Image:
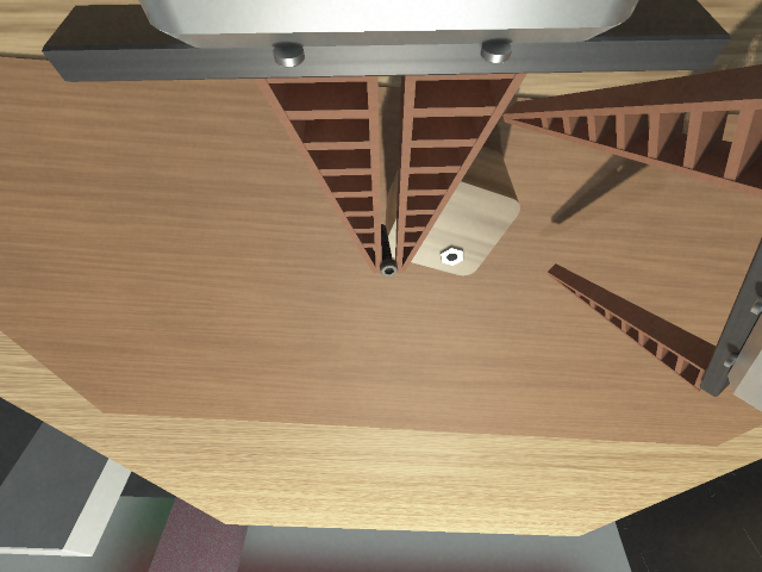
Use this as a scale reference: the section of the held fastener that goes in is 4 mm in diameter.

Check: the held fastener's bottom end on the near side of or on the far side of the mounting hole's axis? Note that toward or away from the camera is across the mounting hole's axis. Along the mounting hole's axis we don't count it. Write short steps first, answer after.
Tip at (381, 227), mounting hole at (452, 257)
Gap along the axis ≈ 2.6 mm
Pushed straight in, it lands at (381, 223)
Its miss has a component of 37.1 px to the near side
Scale that way ≈ 1.86 px/mm
Offset = 37.1 / 1.86 = 19.9 mm
Final answer: near side
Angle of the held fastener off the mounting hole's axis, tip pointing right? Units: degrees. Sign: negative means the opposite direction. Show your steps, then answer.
Tip at (381, 227)
20 mm back along its center line: (387, 264)
If it were straight, that would be at (378, 264)
The difference has a component of 9.1 px right
At about 2.85 px/mm, that's 9.1 / 2.85 = 3.2 mm
Its tail end leans asin(3.2 / 20) = 9° that way, so its tip points left
Final answer: -9
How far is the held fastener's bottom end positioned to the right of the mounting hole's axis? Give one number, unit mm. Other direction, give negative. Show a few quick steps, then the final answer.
Tip at (381, 227), mounting hole at (452, 257)
Gap along the axis ≈ 2.6 mm
Pushed straight in, it lands at (381, 223)
Its miss has a component of 69.3 px left
Scale that way ≈ 2.47 px/mm
Offset = 69.3 / 2.47 = 28.1 mm
Final answer: -28.1
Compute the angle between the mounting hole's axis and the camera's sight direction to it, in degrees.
44°
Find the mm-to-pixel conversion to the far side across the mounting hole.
1.7
